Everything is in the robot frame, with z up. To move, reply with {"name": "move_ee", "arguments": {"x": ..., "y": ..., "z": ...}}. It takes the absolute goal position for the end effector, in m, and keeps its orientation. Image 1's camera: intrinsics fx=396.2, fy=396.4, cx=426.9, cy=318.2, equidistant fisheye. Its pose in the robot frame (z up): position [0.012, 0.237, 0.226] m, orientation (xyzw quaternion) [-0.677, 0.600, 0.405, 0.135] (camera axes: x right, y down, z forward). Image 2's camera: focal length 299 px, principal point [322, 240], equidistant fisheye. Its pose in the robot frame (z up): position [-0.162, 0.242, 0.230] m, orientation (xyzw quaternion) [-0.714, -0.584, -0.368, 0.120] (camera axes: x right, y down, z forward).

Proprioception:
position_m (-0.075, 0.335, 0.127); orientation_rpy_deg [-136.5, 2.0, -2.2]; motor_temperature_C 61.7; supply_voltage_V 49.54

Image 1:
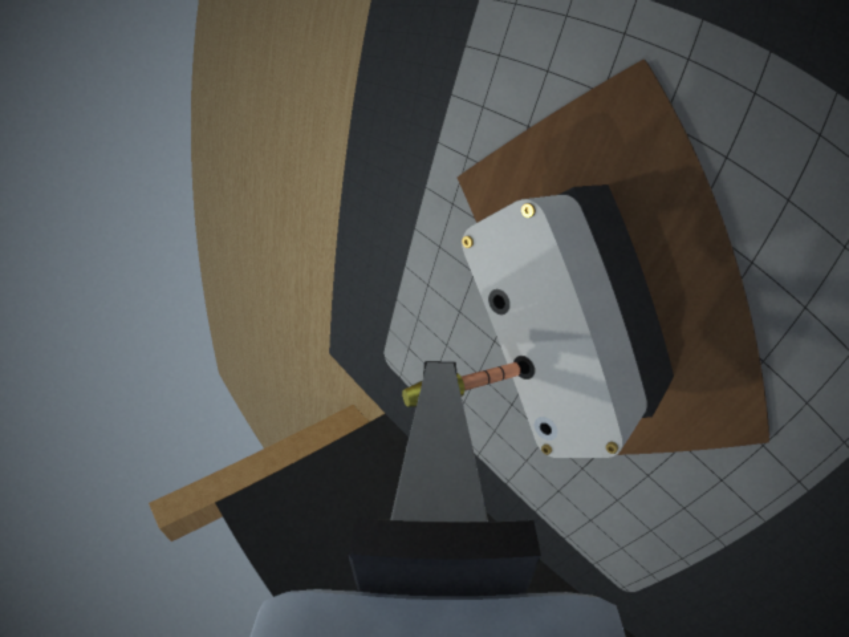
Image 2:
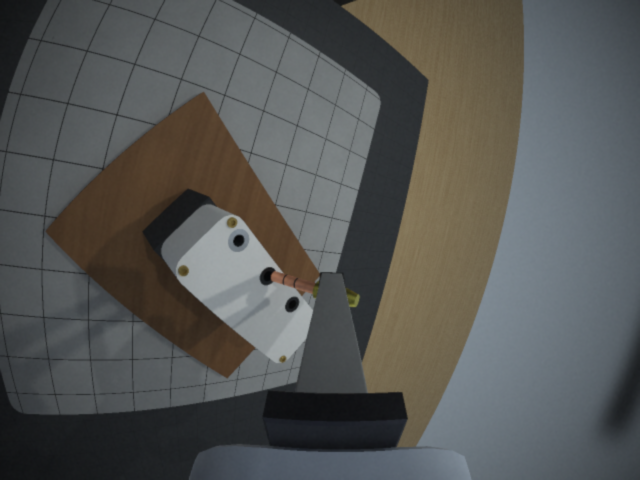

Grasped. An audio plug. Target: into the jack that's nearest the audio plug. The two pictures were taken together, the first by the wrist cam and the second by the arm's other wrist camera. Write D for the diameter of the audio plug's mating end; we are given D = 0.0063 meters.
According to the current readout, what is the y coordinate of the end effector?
0.335
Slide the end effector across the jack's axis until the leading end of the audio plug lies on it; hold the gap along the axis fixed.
{"name": "move_ee", "arguments": {"x": -0.075, "y": 0.333, "z": 0.127}}
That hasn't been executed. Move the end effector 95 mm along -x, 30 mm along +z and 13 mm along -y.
{"name": "move_ee", "arguments": {"x": -0.170, "y": 0.322, "z": 0.157}}
